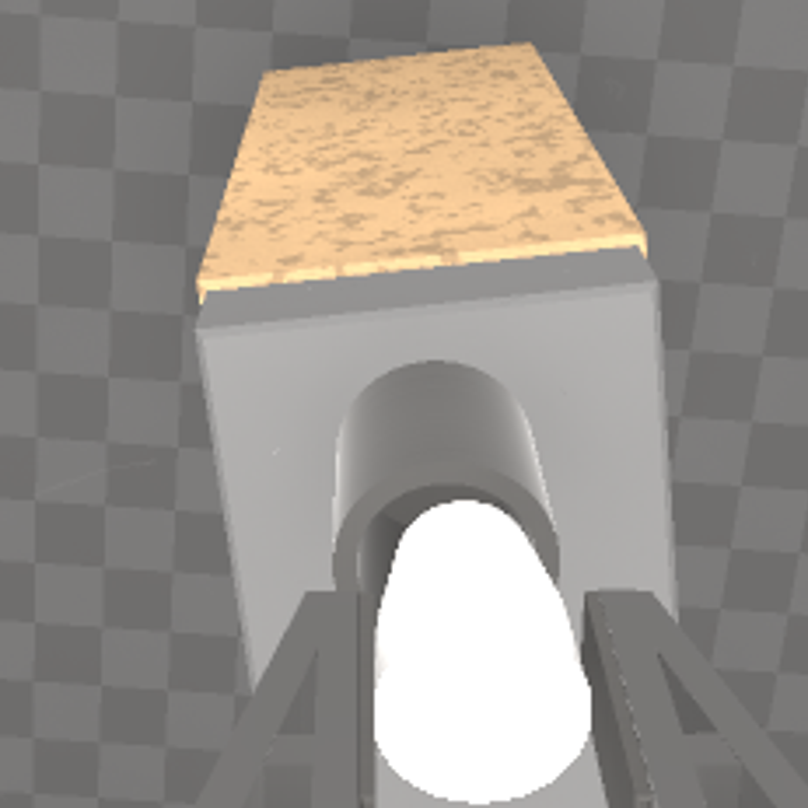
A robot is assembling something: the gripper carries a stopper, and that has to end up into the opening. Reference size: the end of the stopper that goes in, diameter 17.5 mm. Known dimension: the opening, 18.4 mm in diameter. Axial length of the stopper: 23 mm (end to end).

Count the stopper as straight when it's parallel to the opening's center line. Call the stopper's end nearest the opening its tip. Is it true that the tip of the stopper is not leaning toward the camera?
No
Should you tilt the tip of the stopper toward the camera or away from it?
away
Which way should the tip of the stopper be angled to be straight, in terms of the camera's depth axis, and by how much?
Away from the camera, 3°
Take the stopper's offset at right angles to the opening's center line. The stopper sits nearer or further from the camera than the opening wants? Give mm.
Nearer, 2.2 mm.
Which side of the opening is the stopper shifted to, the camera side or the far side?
The camera side, 2.2 mm.
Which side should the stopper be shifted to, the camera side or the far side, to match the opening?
The far side, 2.2 mm.
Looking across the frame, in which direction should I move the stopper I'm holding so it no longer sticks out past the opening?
To the left.
